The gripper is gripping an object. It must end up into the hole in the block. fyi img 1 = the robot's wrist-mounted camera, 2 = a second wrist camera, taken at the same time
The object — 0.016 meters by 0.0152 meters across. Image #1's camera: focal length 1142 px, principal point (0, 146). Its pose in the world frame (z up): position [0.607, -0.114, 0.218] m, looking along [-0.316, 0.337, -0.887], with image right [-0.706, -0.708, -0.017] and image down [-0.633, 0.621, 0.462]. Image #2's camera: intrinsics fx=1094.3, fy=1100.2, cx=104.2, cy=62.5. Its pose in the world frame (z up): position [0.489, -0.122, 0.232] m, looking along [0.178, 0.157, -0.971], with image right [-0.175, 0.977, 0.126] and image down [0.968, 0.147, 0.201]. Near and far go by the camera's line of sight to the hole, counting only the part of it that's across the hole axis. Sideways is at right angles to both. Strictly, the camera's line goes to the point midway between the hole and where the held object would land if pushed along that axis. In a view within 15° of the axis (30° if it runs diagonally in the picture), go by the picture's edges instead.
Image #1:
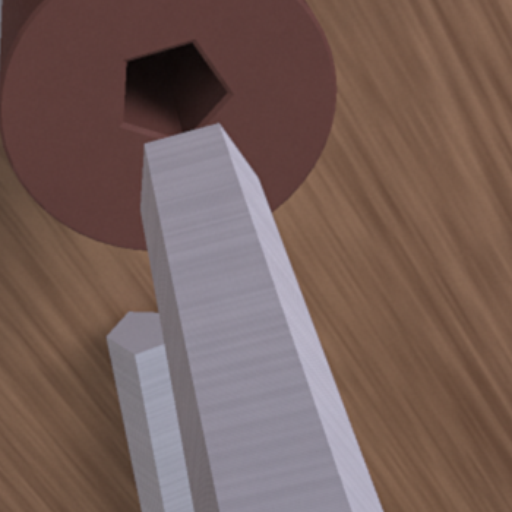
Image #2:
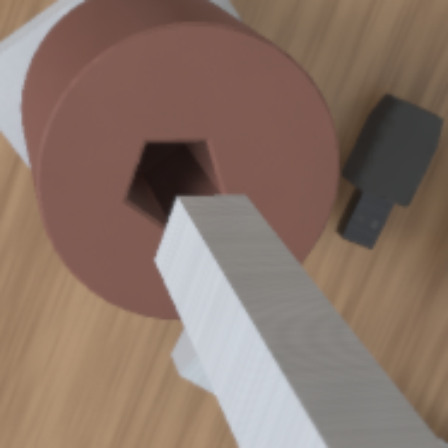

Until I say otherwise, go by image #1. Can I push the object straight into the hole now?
Yes. It's lined up and straight, so slide it straight in.
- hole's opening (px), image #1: (171, 94)
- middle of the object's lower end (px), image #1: (194, 177)
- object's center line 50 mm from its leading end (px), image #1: (265, 439)
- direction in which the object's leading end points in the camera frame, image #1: [0.02, -0.46, 0.89]
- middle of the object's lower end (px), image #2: (209, 241)
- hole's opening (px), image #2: (175, 183)
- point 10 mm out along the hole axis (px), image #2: (187, 202)
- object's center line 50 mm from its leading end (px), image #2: (320, 422)
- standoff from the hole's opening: 26 mm
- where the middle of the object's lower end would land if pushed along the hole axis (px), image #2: (175, 184)
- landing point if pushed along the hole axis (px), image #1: (171, 93)
